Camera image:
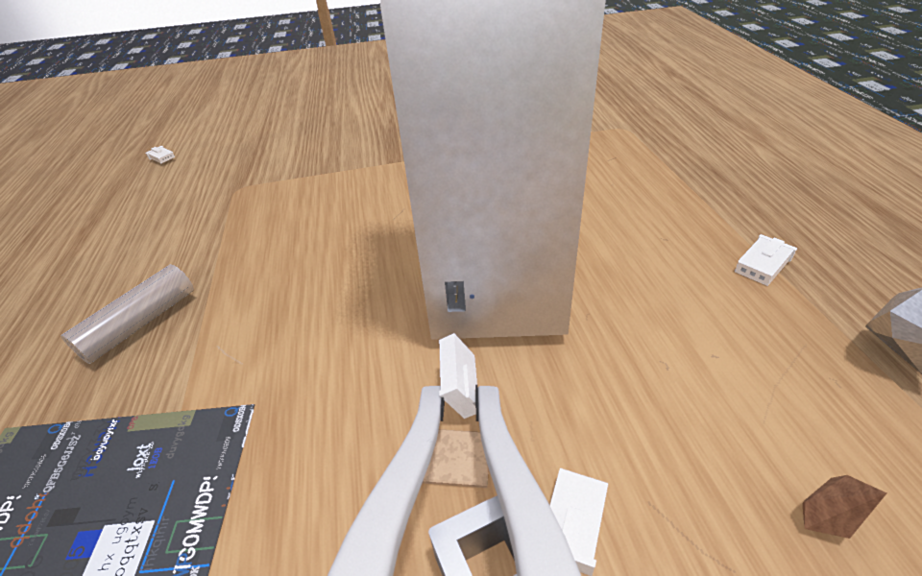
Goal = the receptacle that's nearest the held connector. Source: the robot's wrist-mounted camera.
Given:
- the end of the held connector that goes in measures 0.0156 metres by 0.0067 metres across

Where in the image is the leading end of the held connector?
[457, 347]
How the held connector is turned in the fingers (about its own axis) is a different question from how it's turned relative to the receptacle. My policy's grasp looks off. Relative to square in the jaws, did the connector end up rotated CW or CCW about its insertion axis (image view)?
CCW
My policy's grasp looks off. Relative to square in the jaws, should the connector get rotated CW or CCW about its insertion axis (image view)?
CW
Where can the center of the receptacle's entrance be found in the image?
[455, 296]
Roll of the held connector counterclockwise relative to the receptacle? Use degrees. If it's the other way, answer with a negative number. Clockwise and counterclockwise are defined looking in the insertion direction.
27
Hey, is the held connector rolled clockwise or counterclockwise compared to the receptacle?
Counterclockwise
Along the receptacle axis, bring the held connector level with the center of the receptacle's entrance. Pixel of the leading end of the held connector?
[457, 326]
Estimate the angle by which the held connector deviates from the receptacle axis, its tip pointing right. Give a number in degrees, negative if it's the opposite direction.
-4
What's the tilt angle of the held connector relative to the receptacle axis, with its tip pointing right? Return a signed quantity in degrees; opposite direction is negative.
-4
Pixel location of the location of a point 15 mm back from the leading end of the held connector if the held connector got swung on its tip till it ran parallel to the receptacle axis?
[456, 377]
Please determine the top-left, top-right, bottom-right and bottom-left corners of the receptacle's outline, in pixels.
[444, 281], [463, 281], [466, 311], [447, 311]
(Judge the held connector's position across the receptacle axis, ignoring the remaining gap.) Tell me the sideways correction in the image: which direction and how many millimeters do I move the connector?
Left, 1.2 mm
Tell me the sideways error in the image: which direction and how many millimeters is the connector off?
Right, 1.2 mm
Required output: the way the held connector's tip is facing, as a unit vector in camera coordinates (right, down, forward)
[-0.06, -0.67, 0.74]
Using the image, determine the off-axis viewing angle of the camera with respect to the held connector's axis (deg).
49
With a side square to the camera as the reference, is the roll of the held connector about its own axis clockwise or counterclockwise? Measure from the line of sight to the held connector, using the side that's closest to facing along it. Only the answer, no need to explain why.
Counterclockwise
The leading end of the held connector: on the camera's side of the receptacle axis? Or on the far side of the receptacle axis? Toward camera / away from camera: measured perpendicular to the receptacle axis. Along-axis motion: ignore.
Far side
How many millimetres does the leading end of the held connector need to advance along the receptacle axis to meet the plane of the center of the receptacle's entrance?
11.3 mm
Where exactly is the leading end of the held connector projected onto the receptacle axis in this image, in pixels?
[454, 317]
